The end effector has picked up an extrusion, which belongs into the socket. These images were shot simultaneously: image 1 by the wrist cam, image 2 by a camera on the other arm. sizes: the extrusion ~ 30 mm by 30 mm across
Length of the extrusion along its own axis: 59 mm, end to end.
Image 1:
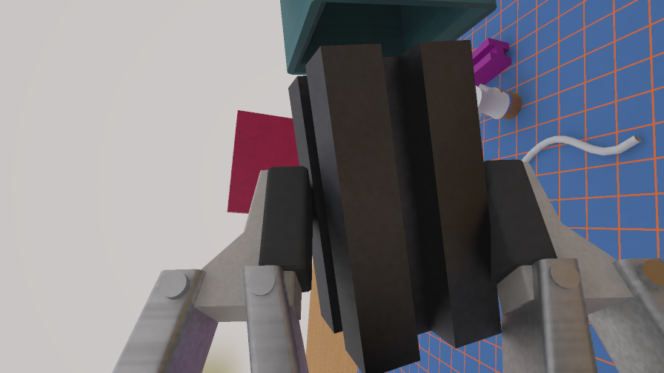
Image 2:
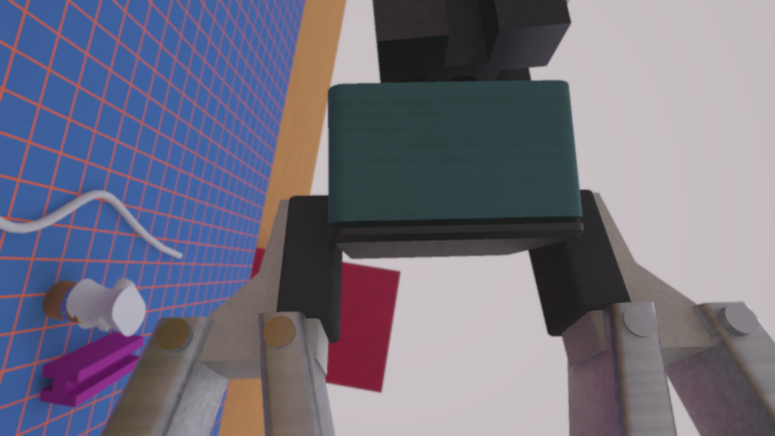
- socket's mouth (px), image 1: (376, 45)
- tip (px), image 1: (367, 66)
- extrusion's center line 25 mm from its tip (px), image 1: (382, 179)
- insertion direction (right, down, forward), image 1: [-0.10, -0.99, 0.03]
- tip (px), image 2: (460, 85)
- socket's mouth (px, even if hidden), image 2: (435, 128)
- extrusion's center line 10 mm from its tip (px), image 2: (453, 40)
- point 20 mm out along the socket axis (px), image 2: (430, 35)
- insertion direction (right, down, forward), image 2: [0.03, 0.99, -0.16]
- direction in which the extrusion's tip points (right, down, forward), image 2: [0.09, 0.97, -0.25]
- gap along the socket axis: 6.7 mm
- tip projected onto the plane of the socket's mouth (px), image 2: (462, 119)
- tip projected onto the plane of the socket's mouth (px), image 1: (364, 36)
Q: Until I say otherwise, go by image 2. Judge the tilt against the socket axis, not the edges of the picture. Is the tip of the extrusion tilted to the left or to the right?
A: The tip is tilted to the right.
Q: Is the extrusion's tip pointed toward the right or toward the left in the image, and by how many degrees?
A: Toward the right, 4°
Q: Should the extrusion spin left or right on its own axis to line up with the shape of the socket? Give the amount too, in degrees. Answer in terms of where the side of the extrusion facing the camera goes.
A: 2° right
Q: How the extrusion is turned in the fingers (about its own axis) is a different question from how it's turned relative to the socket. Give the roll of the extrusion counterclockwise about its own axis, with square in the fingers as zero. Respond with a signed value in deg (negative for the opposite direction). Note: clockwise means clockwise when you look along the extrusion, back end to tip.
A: -19
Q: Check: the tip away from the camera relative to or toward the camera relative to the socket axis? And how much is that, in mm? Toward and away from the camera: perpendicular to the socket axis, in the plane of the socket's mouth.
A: 3.4 mm toward
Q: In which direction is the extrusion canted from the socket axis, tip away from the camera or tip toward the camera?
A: toward
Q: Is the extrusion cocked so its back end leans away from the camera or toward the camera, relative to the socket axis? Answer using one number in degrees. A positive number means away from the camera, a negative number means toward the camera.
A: 4
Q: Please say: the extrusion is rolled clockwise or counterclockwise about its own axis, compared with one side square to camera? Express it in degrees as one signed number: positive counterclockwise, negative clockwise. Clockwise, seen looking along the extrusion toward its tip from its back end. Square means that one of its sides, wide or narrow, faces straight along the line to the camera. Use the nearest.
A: 13
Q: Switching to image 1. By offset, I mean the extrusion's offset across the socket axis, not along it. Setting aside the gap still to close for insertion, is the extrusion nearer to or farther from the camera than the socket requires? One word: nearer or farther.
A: nearer
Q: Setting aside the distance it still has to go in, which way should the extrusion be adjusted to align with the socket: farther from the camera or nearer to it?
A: Farther
